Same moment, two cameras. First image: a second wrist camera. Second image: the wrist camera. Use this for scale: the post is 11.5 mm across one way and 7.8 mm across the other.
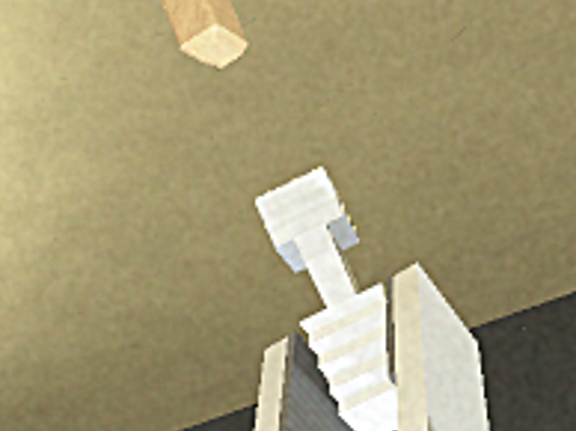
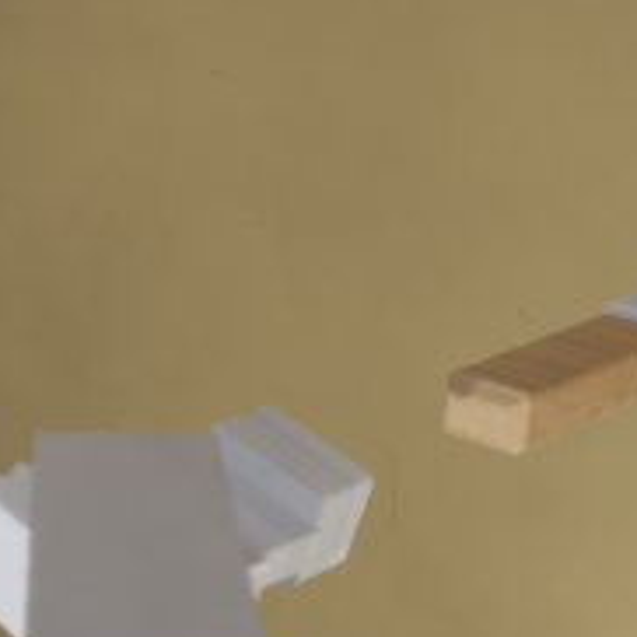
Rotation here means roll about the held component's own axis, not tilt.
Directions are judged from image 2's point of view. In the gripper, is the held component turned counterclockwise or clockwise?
clockwise
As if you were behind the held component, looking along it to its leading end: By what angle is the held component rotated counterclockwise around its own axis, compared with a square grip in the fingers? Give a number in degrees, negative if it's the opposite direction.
-15
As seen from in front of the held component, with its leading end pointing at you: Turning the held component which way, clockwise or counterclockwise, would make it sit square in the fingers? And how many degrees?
clockwise, 15°
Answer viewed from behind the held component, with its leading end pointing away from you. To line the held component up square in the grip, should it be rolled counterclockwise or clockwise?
counterclockwise
